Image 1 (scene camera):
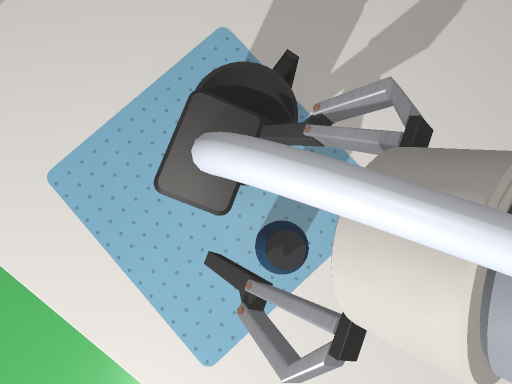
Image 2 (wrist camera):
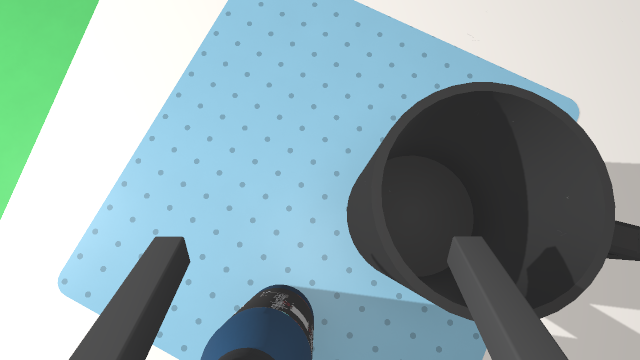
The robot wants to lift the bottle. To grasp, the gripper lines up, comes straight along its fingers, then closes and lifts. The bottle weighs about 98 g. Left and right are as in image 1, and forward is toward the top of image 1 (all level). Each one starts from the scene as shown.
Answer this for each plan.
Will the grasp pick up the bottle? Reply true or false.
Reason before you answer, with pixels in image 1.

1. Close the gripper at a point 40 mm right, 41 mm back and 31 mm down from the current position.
Open fingertips: [267, 301] and [305, 198]
Their height above the table: 69 mm
Way in: clear.
The fingers overlap it by 23 mm from their tips.
Width at the pads: 42 mm
Once gripped, the pads press on it about 5° from head-on.
Weight: about 98 g
Center of mass: [279, 245]
The pads can hold that.
Answer: true

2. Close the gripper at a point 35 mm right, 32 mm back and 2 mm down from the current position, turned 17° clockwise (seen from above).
Open fingertips: [247, 287] and [320, 191]
Their height above the table: 97 mm
Way in: clear.
The fingers overlap it by 24 mm from their tips.
Width at the pads: 30 mm
Once gripped, the pads press on it about 15° from head-on.
Weight: about 98 g
Center of mass: [279, 245]
The pads can hold that.
Answer: true

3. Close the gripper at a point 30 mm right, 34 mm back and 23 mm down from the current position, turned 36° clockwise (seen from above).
Open fingertips: [229, 271] and [322, 209]
Their height above the table: 76 mm
Way in: clear.
The fingers overlap it by 39 mm from their tips.
Width at the pads: 42 mm
Once gripped, the pads press on it head-on.
Weight: about 98 g
Center of mass: [279, 245]
The pads can hold that.
Answer: true

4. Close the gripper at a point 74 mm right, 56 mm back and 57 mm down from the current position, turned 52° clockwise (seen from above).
Open fingertips: [275, 279] and [370, 249]
Their height above the table: 43 mm
Way in: clear.
Between the pads: nothing. They close 3 mm to the side of it.
Answer: false

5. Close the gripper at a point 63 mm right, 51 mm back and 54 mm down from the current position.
Open fingertips: [294, 306] and [328, 211]
Their height above the table: 45 mm
Way in: clear.
Between the pads: nothing. They close 7 mm to the side of it.
Answer: false
